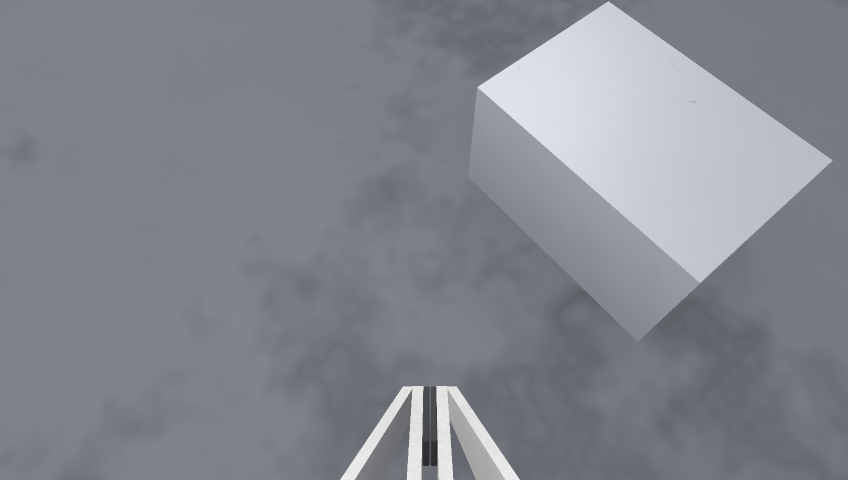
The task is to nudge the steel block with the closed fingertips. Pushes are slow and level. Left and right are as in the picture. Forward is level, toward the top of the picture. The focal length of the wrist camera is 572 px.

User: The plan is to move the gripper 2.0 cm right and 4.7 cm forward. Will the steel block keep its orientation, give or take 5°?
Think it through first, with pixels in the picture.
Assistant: The push goes from (429, 398) to (522, 169).
In the picture, it goes mostly up.
The center of mass is at (622, 169). Projected to the push's height, it's at (609, 196).
The push's line passes left of the center of mass.
Pushing up, left of the center of mass, turns it clockwise.
Answer: No
